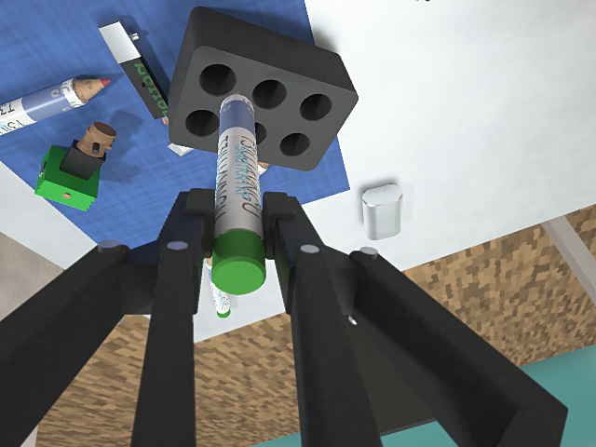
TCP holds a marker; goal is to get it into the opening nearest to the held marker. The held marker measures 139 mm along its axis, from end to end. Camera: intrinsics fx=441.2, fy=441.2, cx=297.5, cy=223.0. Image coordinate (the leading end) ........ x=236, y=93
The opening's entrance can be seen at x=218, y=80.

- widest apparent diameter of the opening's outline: 36 px
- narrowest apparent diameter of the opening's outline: 31 px
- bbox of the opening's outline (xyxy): [200, 64, 235, 95]
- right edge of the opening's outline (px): x=235, y=78
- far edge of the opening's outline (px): x=220, y=95
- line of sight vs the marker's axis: 23°
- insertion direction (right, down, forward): [-0.19, -0.78, 0.60]

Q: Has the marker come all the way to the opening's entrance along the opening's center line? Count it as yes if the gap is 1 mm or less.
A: no
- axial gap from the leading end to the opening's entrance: 19.7 mm
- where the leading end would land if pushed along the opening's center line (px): x=233, y=72

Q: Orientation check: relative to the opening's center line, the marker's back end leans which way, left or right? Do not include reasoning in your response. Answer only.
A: left

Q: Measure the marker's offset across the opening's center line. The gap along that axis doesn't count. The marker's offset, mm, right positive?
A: 9.2 mm

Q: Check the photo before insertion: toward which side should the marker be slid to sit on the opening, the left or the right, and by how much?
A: The left, 9.2 mm

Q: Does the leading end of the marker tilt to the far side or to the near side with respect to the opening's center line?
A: far side

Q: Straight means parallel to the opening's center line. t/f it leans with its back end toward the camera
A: true

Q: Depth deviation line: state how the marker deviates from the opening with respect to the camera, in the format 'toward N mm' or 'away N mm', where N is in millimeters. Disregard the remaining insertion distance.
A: toward 4.1 mm
